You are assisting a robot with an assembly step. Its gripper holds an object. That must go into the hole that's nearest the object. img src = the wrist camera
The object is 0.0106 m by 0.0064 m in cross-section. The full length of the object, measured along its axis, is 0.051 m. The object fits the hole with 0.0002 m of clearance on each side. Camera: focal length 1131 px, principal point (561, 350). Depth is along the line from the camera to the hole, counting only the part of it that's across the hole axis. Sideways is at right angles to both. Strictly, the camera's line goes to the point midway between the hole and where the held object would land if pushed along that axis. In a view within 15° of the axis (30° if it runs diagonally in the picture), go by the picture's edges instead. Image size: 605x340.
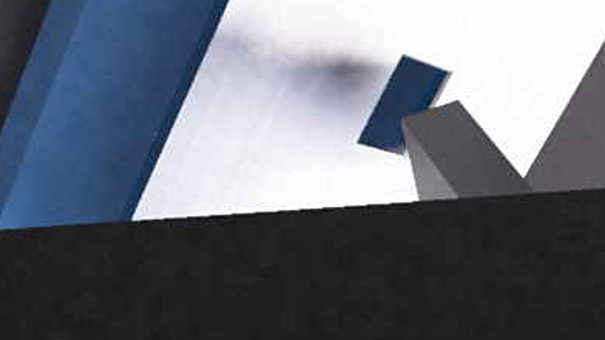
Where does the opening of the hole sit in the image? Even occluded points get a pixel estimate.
(404, 109)
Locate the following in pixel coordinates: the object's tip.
(436, 149)
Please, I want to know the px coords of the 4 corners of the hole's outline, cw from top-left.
(403, 56), (450, 73), (404, 157), (357, 145)
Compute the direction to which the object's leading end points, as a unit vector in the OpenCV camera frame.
[-0.45, -0.61, 0.66]
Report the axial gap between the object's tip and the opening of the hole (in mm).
7.4
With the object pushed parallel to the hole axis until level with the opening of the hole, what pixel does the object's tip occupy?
(402, 114)
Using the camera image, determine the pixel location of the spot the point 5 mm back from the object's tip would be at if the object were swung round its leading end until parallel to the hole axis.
(461, 174)
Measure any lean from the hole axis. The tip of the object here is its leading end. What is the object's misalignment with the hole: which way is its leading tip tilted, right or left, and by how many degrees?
Right, 4 degrees
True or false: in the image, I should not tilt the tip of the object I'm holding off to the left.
False
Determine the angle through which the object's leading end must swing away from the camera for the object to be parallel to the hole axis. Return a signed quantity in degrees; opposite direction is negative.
-8
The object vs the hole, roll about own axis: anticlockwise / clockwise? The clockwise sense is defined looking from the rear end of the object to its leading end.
anticlockwise
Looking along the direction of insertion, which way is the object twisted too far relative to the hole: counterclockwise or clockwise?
counterclockwise
